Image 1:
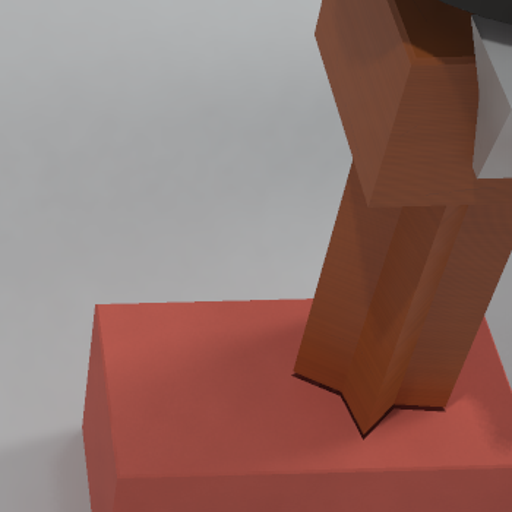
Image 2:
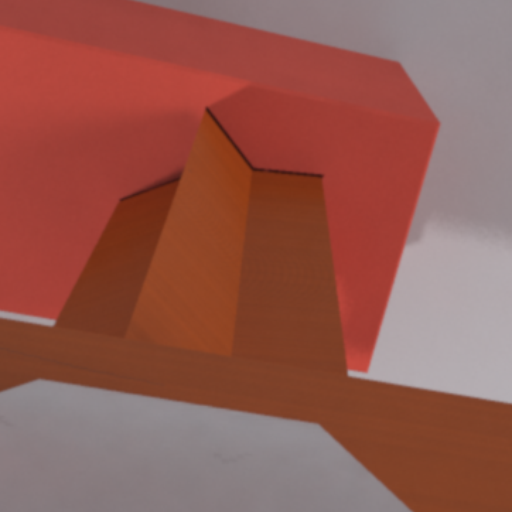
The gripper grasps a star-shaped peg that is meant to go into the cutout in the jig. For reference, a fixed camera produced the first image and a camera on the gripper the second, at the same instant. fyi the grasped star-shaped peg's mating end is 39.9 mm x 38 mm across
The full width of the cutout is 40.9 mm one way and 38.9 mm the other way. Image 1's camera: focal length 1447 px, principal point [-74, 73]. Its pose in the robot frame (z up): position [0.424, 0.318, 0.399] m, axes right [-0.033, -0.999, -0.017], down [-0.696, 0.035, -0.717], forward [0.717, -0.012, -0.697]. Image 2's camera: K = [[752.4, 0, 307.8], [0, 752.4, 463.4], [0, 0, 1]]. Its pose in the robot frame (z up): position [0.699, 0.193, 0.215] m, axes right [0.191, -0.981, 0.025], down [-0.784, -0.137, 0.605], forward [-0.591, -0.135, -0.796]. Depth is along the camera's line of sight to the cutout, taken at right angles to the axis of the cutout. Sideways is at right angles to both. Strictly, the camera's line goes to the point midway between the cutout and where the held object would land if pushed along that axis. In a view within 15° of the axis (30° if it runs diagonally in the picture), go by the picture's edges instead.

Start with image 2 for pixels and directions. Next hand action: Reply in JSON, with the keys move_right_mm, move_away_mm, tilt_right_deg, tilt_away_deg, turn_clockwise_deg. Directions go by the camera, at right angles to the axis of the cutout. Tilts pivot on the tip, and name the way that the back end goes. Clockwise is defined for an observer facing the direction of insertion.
{"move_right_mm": 0.2, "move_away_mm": 0.1, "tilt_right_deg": 0, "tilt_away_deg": 0, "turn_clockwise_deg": 0}
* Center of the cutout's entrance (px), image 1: [369, 373]
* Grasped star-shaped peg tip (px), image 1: [370, 369]
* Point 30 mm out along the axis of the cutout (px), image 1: [392, 306]
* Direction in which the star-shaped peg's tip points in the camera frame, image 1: [0.02, 0.72, 0.70]
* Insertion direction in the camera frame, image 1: [0.02, 0.72, 0.70]
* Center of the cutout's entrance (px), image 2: [226, 220]
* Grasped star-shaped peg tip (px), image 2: [225, 222]
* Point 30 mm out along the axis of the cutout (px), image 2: [216, 282]
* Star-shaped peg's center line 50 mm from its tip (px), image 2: [204, 343]
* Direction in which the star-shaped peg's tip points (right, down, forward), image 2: [-0.03, -0.61, 0.79]
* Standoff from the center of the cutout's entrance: 1.7 mm
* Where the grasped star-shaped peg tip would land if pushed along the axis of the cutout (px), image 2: [225, 219]
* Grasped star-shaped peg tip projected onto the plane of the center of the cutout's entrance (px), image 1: [369, 373]
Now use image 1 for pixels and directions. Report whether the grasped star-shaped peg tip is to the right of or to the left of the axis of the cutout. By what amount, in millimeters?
Left, 0.2 mm
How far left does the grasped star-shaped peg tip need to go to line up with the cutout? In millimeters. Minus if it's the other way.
-0.2
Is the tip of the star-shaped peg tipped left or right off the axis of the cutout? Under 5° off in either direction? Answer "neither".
neither
